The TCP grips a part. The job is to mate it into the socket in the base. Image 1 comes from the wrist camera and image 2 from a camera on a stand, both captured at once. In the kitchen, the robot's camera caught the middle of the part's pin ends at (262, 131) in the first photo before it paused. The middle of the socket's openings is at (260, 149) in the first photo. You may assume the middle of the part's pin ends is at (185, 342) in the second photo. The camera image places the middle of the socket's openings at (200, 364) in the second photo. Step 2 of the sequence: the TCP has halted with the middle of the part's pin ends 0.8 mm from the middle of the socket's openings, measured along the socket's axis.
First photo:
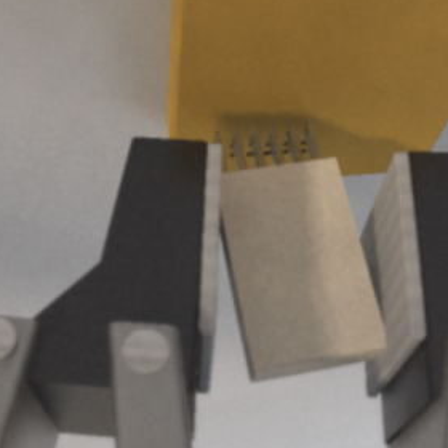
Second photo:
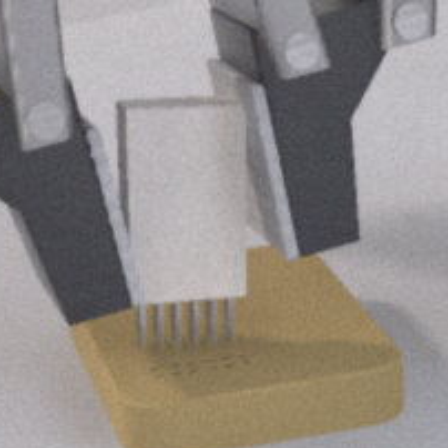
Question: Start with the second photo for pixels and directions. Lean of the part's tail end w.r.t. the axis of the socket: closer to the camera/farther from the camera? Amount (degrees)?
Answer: Farther, 3 degrees
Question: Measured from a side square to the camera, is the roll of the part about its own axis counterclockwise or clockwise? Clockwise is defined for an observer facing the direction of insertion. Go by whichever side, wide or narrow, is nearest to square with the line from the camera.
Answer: Counterclockwise
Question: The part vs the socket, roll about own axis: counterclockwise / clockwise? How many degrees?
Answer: Counterclockwise, 2 degrees
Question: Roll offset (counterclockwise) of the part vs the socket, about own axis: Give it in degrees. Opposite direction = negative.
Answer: 2
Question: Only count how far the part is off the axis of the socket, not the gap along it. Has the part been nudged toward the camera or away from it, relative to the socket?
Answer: Away from it
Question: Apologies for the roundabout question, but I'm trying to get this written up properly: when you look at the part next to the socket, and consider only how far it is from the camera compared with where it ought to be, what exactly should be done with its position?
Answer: Move it closer to the camera
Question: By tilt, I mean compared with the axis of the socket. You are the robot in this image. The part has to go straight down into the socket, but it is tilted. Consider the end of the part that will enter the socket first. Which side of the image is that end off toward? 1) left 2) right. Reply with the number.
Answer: 1
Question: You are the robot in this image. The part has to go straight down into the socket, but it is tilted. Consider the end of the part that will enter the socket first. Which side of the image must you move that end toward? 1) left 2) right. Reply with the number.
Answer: 2
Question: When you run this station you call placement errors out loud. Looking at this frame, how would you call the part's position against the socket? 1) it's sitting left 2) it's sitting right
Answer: 1
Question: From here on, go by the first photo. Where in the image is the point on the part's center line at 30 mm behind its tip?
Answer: (312, 339)
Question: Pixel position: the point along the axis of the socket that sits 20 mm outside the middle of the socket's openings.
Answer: (278, 279)
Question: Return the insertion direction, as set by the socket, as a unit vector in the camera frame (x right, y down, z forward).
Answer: [-0.12, -0.84, 0.54]
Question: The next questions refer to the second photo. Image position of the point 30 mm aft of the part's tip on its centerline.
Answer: (181, 127)
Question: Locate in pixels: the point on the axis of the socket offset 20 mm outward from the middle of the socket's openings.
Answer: (188, 225)
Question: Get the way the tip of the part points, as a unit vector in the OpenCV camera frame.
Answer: [-0.03, 0.87, 0.50]
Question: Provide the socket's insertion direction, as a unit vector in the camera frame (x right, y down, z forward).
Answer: [0.04, 0.84, 0.55]
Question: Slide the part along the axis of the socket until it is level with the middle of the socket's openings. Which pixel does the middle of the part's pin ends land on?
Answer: (185, 347)
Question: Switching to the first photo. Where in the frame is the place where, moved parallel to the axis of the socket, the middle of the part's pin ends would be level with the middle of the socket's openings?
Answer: (261, 126)
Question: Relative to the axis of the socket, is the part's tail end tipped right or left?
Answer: Right
